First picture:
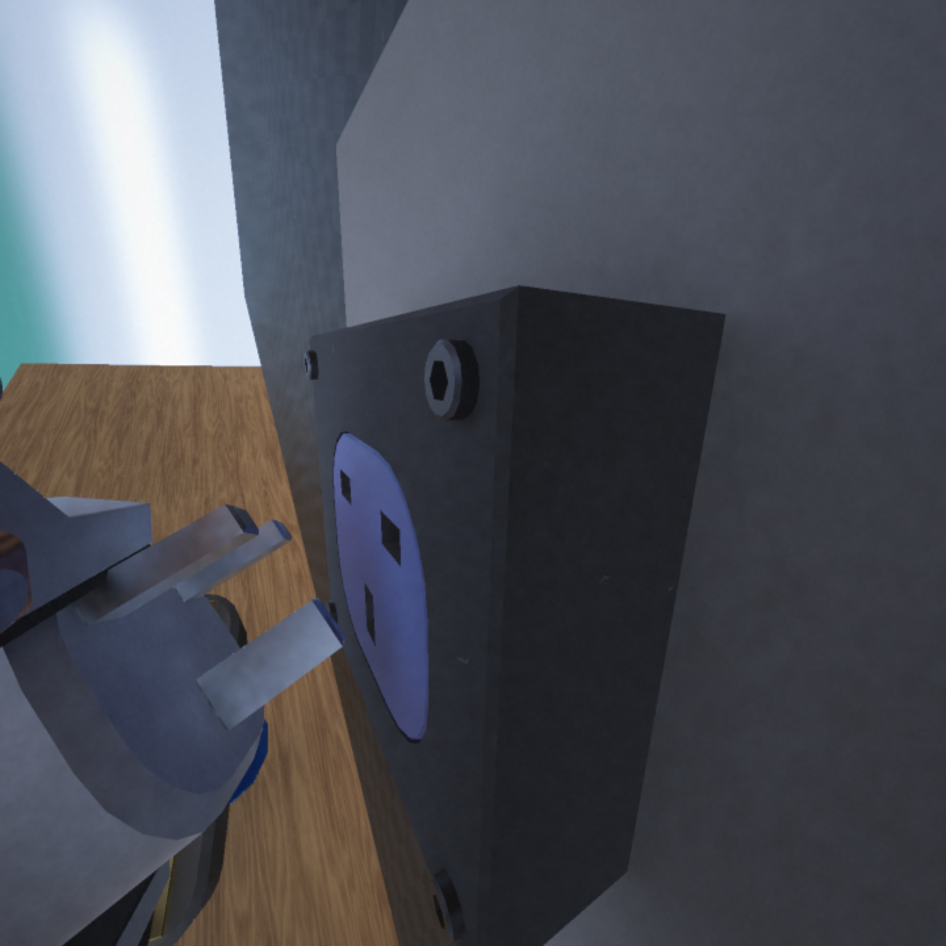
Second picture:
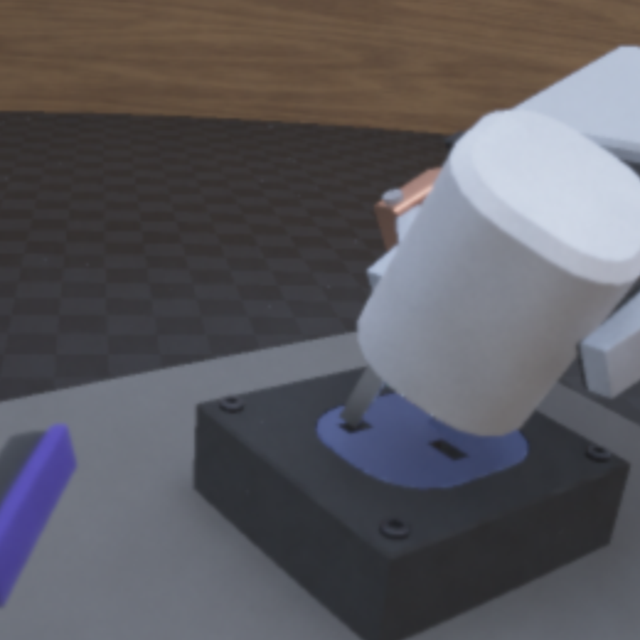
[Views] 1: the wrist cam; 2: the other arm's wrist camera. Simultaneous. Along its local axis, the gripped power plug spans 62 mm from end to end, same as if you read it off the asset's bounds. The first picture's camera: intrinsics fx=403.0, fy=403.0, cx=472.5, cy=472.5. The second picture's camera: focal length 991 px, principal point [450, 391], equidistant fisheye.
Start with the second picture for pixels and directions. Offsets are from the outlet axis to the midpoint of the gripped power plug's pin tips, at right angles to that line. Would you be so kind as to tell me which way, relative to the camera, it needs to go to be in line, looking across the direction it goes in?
Away from the camera

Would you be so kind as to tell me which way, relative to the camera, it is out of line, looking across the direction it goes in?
Toward the camera

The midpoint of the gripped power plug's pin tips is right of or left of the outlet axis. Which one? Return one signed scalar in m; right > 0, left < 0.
-0.0026

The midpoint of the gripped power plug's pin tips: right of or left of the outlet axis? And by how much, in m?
left, 0.0026 m

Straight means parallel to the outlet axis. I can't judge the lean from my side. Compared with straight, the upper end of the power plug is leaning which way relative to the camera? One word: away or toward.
toward

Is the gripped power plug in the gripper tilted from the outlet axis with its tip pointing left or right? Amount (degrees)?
left, 18.0°

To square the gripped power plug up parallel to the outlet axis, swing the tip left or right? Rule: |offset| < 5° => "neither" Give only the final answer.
right

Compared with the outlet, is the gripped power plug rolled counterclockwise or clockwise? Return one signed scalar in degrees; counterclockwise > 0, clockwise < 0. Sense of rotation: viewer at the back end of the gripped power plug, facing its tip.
+30.2

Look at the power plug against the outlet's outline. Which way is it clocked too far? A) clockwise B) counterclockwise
B
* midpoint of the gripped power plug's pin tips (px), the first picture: [303, 577]
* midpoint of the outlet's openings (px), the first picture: [367, 569]
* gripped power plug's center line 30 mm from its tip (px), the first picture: [87, 720]
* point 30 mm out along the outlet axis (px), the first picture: [95, 632]
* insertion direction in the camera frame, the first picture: [0.87, -0.11, 0.49]
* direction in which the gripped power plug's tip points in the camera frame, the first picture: [0.79, -0.53, 0.30]
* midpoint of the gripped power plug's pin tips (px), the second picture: [415, 409]
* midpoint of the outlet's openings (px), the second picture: [424, 434]
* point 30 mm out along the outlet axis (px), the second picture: [445, 301]
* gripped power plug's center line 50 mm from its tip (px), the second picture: [533, 231]
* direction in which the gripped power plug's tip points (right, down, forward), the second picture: [-0.43, 0.62, 0.66]
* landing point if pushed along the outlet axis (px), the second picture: [410, 444]
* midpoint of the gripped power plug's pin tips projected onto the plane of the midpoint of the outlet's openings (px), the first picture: [357, 564]
